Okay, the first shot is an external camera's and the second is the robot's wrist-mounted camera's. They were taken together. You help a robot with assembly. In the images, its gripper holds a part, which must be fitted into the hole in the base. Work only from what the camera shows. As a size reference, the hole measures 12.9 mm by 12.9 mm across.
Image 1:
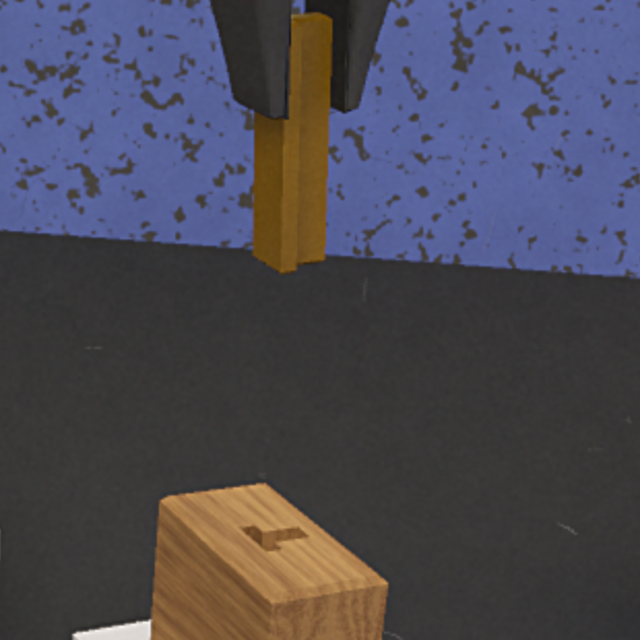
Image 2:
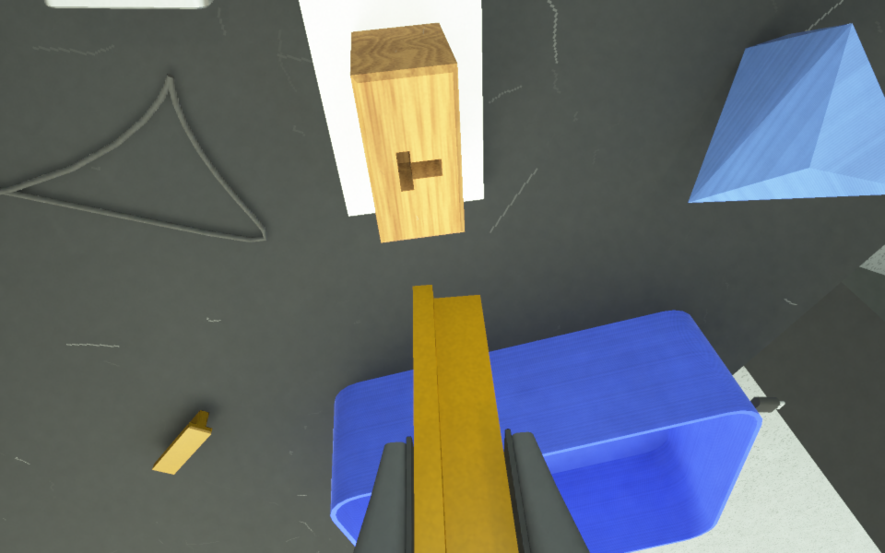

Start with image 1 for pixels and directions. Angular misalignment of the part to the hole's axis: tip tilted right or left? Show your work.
Tip at [292, 263]
50 mm back along its center line: [298, 23]
If it were straight, that would be at [315, 22]
The difference has a component of 16.4 px left
At about 5.03 px/mm, that's 16.4 / 5.03 = 3.3 mm
Its back end leans asin(3.3 / 50) = 4° that way, so its tip points right
Answer: Right

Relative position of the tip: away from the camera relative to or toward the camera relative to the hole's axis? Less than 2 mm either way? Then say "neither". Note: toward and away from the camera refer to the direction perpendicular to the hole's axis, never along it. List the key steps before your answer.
Image 1: tip at [292, 263], hole at [278, 535]
Image 2: tip at [447, 303], hole at [420, 170]
Let g be the gap along the axis, d the offset away from image 1's camera, and s the offset to the right in image 1
s ≈ -2.3 mm
In image 1 it looks 56.7 mm out along the axis: 0.91 g + 0.41 d = 56.7
In image 2 it looks 26.1 mm out along the axis: 0.5 g - 0.71 d + 0.5 s = 26.1
Solving: g = 60.4 mm, d = 4.2 mm
Answer: Away

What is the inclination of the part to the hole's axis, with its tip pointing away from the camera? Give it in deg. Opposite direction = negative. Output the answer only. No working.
3

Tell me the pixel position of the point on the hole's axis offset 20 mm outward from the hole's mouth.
[286, 450]

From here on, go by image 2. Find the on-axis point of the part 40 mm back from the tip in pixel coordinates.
[464, 513]

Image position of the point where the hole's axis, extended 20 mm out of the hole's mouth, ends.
[427, 207]

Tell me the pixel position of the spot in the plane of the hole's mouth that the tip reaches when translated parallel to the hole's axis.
[418, 156]

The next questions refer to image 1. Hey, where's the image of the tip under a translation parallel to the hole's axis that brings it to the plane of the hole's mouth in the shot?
[268, 527]

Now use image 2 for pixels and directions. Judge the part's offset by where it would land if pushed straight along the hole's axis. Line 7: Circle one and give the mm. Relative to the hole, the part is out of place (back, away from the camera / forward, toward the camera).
Forward, toward the camera, 4.4 mm

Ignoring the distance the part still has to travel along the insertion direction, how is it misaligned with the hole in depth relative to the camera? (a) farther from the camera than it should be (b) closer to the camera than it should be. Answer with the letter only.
b
